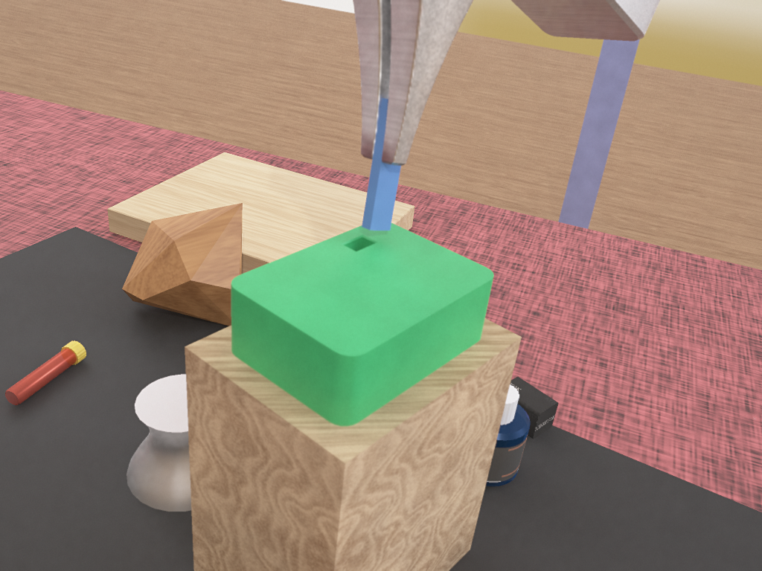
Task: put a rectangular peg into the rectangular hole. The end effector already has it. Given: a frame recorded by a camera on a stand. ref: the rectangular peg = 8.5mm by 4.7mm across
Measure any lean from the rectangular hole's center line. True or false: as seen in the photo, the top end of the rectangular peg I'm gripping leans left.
False

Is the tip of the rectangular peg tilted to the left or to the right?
The tip is tilted to the left.

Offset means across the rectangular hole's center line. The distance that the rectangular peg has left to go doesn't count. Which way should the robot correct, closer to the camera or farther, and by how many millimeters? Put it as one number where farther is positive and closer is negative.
-4.2 mm

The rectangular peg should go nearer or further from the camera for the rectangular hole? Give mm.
Nearer, 4.2 mm.

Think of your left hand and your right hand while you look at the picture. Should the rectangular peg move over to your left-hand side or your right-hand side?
It should move over to the left-hand side.

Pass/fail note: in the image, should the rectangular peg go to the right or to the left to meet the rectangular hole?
To the left

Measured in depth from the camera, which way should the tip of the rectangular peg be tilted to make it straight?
Away from the camera

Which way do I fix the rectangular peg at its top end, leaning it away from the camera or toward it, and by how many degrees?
Toward the camera, 16°
